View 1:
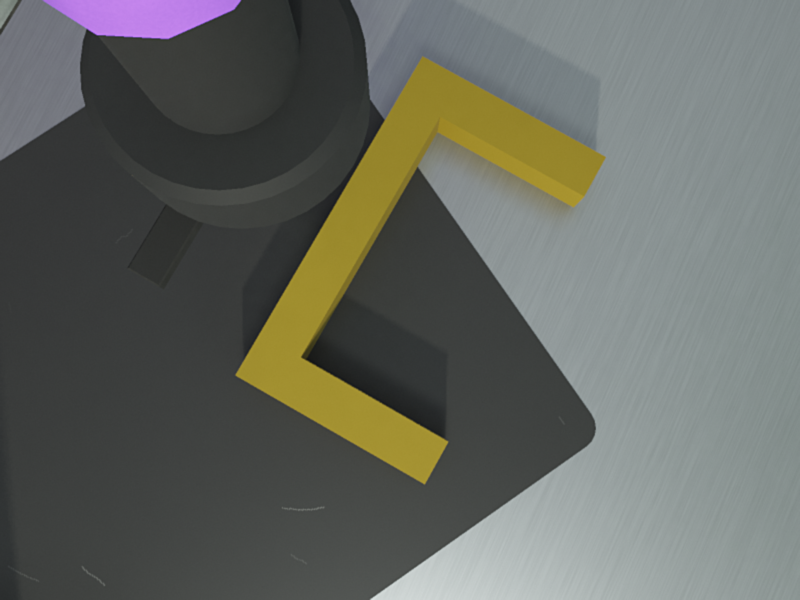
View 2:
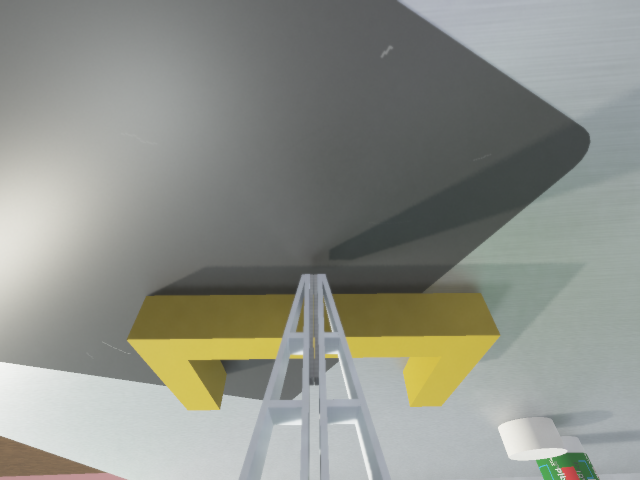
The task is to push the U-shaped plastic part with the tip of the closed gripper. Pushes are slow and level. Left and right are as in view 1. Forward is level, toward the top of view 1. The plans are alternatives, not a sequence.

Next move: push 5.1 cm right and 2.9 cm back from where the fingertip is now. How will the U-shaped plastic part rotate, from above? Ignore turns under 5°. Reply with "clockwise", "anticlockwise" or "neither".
neither

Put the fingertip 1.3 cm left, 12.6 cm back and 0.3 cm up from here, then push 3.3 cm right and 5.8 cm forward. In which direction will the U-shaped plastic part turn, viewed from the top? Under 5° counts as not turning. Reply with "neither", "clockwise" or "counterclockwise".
neither

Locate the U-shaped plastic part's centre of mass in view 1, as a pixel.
(394, 252)

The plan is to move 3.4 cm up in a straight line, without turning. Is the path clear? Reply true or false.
true

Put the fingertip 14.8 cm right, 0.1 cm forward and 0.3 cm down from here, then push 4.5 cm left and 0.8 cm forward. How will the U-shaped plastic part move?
It slides, and turns counterclockwise by about 15° (seen from above).

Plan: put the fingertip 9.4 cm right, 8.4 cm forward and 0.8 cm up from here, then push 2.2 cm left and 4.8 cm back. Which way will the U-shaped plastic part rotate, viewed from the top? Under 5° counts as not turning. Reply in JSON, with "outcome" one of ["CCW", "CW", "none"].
{"outcome": "none"}

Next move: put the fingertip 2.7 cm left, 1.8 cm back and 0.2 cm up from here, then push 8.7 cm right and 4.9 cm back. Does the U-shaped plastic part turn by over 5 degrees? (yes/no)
yes

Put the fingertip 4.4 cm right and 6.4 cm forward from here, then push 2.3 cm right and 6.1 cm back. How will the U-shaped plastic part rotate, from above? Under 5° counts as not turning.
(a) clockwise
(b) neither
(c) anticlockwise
a

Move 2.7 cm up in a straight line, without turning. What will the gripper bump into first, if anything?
Nothing

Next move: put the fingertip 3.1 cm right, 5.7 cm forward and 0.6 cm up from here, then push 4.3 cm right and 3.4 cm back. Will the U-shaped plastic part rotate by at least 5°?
Yes
